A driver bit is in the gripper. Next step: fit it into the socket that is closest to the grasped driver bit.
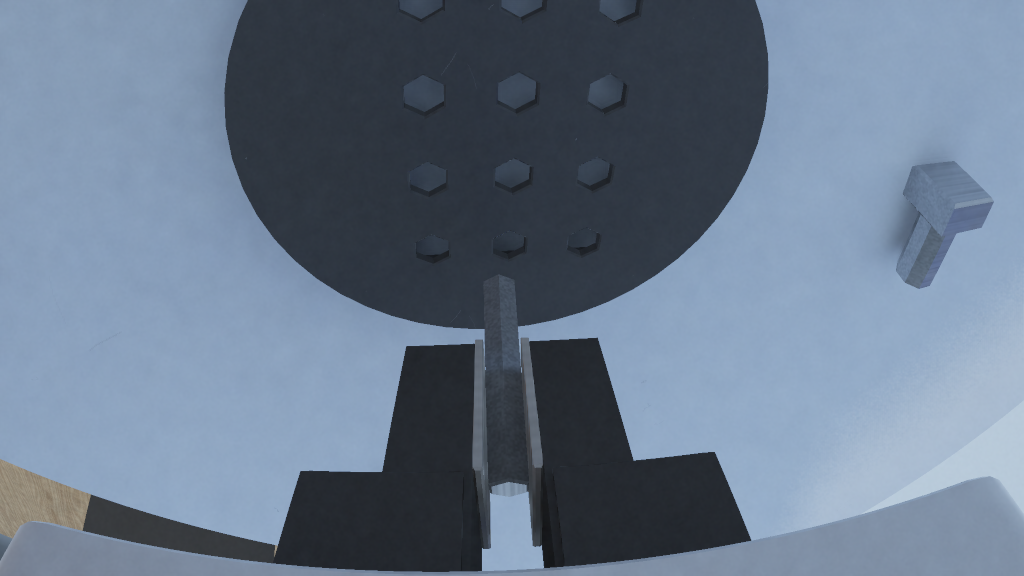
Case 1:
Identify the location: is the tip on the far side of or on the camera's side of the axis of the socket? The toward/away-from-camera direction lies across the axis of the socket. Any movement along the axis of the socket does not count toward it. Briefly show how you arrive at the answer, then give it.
Tip at (499, 285), socket at (509, 246)
Gap along the axis ≈ 8.6 mm
Pushed straight in, it lands at (494, 258)
Its miss has a component of 8.8 px away from the camera
Scale that way ≈ 3.41 px/mm
Offset = 8.8 / 3.41 = 2.6 mm
=> far side

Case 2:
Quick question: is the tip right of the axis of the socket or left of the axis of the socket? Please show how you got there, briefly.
Tip at (499, 285), socket at (509, 246)
Gap along the axis ≈ 8.6 mm
Pushed straight in, it lands at (494, 258)
Its miss has a component of 16.5 px left
Scale that way ≈ 4.56 px/mm
Offset = 16.5 / 4.56 = 3.6 mm
=> left

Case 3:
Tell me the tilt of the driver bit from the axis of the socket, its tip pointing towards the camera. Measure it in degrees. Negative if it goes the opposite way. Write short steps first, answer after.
Tip at (499, 285)
30 mm back along its center line: (505, 409)
If it were straight, that would be at (519, 406)
The difference has a component of 0.5 px away from the camera
At about 3.03 px/mm, that's 0.5 / 3.03 = 0.2 mm
Its rear end leans asin(0.2 / 30) = 0° that way
=> 0

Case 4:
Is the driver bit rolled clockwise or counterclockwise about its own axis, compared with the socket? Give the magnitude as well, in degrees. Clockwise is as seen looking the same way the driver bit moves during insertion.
counterclockwise, 4°
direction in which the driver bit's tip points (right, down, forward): [-0.05, -0.72, 0.69]
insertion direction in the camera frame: [-0.13, -0.70, 0.70]
